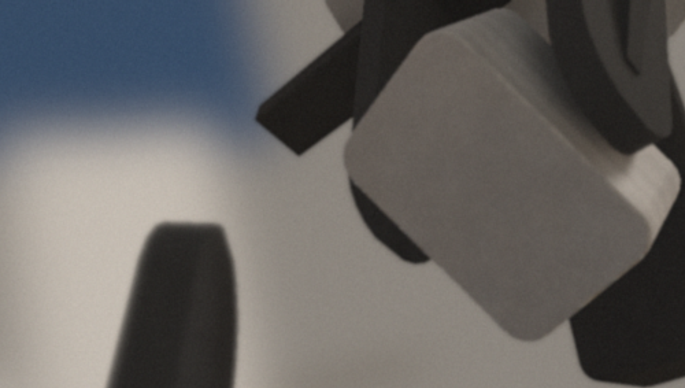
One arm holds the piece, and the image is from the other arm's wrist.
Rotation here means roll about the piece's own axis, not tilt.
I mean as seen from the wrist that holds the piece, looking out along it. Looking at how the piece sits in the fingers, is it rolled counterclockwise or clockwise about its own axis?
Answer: Clockwise
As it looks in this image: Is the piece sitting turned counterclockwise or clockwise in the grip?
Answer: Counterclockwise
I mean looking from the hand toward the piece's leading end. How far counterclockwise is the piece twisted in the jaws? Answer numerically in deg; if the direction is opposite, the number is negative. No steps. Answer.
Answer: -15.8
